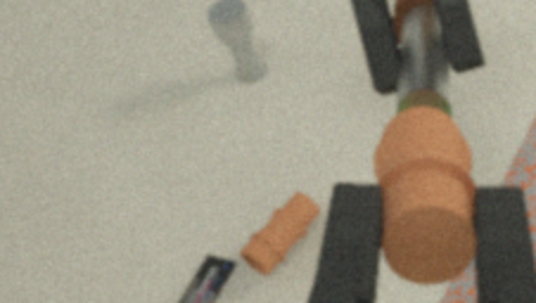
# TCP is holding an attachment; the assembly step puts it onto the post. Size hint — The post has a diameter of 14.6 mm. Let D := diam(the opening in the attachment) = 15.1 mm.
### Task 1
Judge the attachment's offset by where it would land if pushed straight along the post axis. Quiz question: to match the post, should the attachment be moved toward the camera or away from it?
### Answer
Away from it
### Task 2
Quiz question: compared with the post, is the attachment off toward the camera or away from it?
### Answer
Toward it
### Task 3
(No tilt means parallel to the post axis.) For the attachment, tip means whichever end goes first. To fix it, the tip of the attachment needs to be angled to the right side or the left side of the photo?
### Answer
It needs to be angled to the right side.
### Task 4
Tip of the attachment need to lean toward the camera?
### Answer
Yes
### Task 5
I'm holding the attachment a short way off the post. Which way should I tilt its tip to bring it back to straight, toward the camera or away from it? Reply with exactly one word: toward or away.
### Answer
toward
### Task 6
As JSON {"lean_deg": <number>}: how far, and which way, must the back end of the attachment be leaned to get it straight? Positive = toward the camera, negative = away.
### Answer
{"lean_deg": -5}
